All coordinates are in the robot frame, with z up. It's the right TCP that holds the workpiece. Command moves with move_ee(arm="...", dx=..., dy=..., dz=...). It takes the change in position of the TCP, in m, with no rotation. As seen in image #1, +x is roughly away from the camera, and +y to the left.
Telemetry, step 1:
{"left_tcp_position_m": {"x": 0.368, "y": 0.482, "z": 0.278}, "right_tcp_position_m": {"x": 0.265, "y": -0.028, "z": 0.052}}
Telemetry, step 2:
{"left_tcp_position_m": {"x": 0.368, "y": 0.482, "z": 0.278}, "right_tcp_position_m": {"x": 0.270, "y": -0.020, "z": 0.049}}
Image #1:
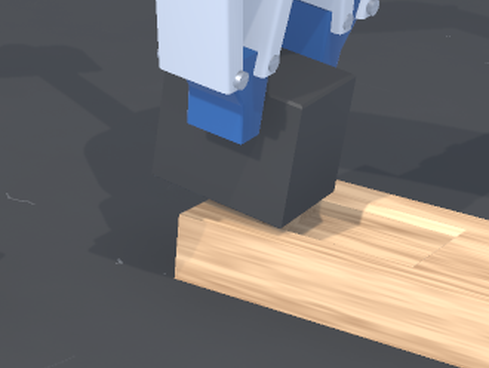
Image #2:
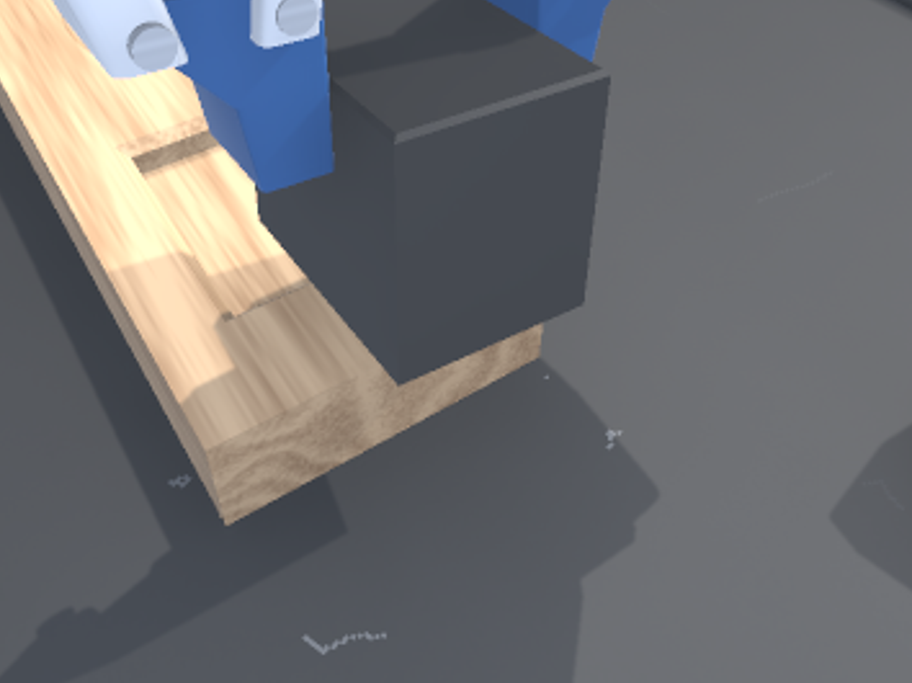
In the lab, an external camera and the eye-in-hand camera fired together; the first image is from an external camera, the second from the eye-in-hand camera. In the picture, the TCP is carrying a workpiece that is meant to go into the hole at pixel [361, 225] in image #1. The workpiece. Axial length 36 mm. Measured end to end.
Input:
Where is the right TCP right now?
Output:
{"x": 0.270, "y": -0.020, "z": 0.049}

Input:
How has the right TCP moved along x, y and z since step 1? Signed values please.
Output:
{"x": 0.005, "y": 0.008, "z": -0.003}

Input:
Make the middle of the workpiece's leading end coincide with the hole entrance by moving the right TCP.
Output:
move_ee(arm="right", dx=-0.007, dy=-0.033, dz=-0.006)
